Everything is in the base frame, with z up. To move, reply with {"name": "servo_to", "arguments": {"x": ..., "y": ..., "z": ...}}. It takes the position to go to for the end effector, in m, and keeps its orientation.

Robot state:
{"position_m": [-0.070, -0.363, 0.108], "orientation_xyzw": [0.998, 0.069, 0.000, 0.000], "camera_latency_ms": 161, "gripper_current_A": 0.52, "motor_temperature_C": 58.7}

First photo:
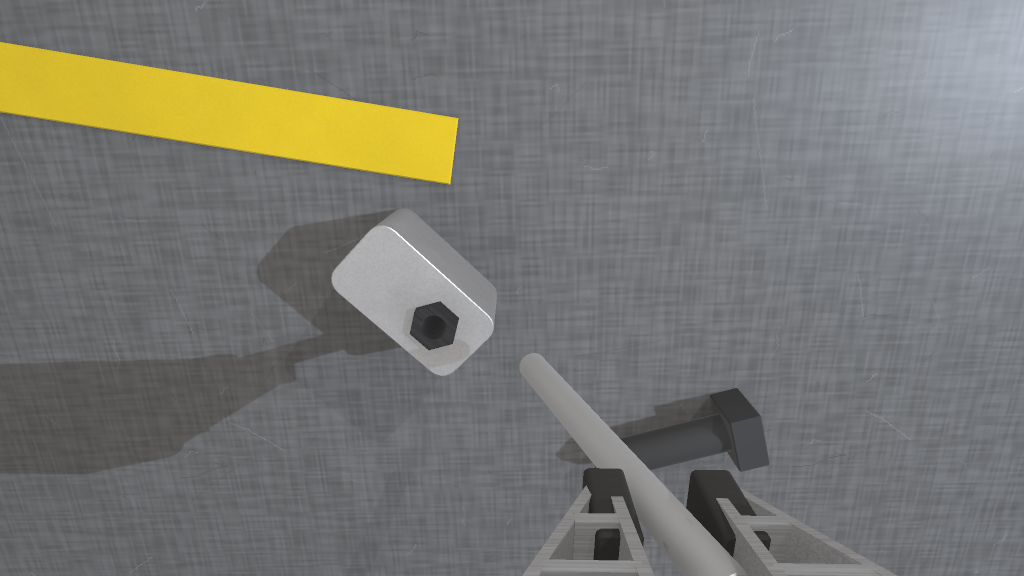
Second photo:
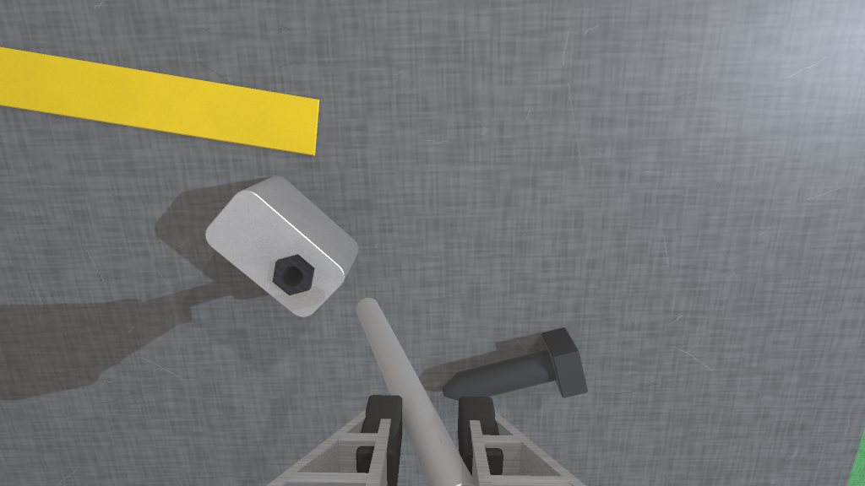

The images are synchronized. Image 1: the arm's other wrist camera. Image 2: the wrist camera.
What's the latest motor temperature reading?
58.7 C
